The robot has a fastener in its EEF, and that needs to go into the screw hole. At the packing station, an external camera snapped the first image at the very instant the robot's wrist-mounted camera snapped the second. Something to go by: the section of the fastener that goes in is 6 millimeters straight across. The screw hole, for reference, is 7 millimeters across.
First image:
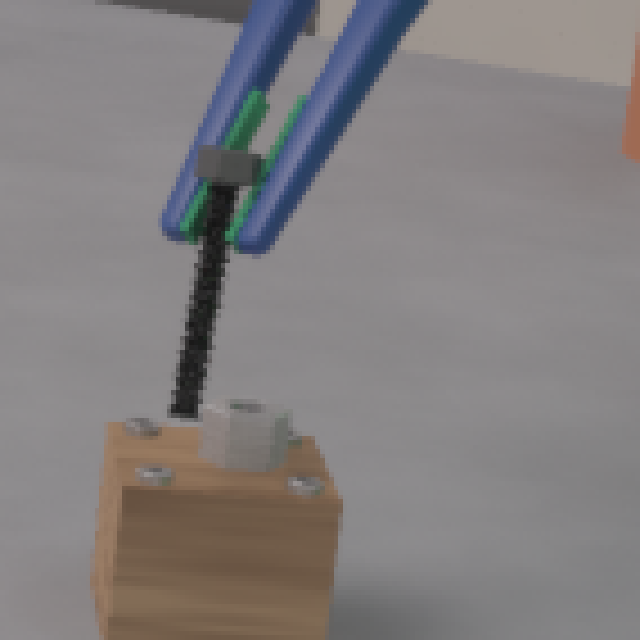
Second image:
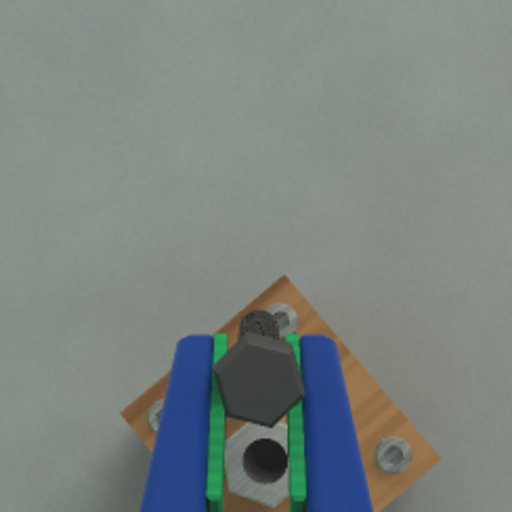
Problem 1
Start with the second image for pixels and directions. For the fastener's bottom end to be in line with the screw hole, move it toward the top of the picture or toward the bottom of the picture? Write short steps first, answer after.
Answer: Tip at (258, 328), screw hole at (265, 461)
Gap along the axis ≈ 1.6 mm
Pushed straight in, it lands at (259, 328)
Its miss has a component of 132.4 px toward the top of the picture
Scale that way ≈ 6.55 px/mm
Offset = 132.4 / 6.55 = 20.2 mm
Answer: Down
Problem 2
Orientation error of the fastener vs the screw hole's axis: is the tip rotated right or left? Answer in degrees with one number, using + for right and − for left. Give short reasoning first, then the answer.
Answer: Tip at (258, 328)
30 mm back along its center line: (259, 363)
If it were straight, that would be at (246, 312)
The difference has a component of 12.4 px right
At about 8.07 px/mm, that's 12.4 / 8.07 = 1.5 mm
Its rear end leans asin(1.5 / 30) = 3° that way, so its tip points left
Answer: -3
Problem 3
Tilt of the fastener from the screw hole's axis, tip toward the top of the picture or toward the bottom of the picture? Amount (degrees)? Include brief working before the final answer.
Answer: Tip at (258, 328)
30 mm back along its center line: (259, 363)
If it were straight, that would be at (246, 312)
The difference has a component of 51.4 px toward the bottom of the picture
At about 8.07 px/mm, that's 51.4 / 8.07 = 6.4 mm
Its rear end leans asin(6.4 / 30) = 12° that way, so its tip points toward the top of the picture
Answer: 12° up
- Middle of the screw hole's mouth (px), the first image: (248, 406)
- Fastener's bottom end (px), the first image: (183, 418)
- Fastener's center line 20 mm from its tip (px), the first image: (206, 292)
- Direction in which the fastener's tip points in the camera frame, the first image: [-0.17, 0.97, 0.16]
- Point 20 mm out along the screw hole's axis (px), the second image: (258, 470)
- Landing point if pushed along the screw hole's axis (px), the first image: (181, 428)
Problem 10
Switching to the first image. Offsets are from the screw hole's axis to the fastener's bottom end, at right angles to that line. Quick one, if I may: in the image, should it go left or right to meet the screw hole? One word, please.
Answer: right
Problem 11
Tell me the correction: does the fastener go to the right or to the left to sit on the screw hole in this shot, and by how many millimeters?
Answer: To the right, 10.2 millimeters
